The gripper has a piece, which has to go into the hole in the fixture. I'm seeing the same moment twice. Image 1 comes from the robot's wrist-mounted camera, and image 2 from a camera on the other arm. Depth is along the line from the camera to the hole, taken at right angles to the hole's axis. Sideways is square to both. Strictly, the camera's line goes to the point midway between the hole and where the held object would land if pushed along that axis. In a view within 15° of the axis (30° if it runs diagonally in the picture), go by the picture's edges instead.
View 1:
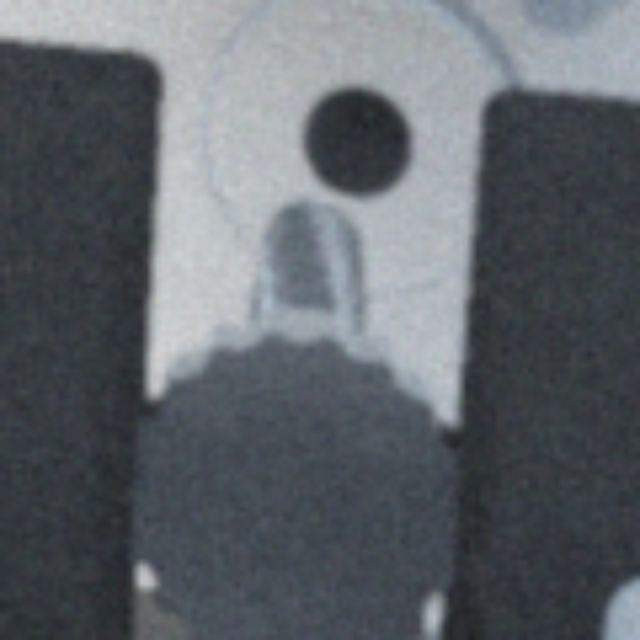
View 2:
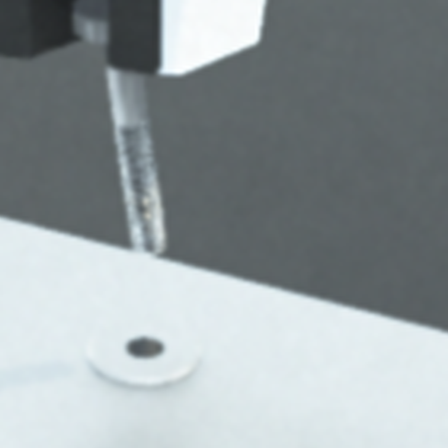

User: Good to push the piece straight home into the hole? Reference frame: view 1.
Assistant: Not yet. Swing the piece's tail end 5° left and 6° farther from the camera, pivoting on its tip. Shift the piece 0.08 cm closer to the camera. Then push it straight in.
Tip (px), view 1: [311, 248]
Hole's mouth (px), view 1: [357, 142]
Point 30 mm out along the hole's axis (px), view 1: [247, 357]
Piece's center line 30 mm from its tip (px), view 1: [295, 487]
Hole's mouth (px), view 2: [144, 347]
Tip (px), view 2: [149, 247]
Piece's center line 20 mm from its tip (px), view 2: [128, 96]
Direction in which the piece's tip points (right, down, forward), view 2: [0.11, 0.82, 0.56]
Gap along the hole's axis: 1.37 cm
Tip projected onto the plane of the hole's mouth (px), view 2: [147, 344]
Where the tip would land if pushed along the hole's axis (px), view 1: [355, 161]

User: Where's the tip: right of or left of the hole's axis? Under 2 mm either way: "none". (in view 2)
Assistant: none
